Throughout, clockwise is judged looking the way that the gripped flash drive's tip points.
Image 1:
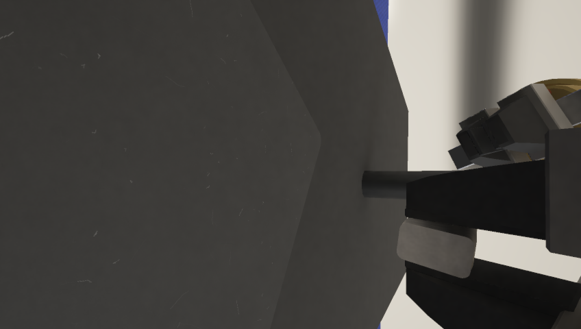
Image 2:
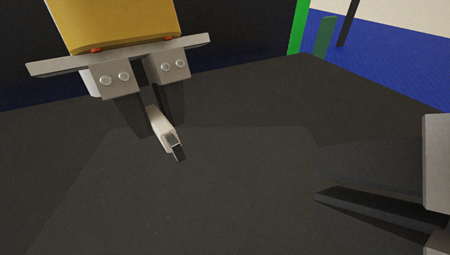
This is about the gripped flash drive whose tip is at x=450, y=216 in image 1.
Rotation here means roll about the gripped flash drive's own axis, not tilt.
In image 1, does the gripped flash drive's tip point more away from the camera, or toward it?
Away

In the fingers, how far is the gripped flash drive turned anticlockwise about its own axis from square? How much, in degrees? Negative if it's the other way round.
-7

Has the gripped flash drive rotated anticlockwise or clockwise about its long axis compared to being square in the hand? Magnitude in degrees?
Clockwise, 7°
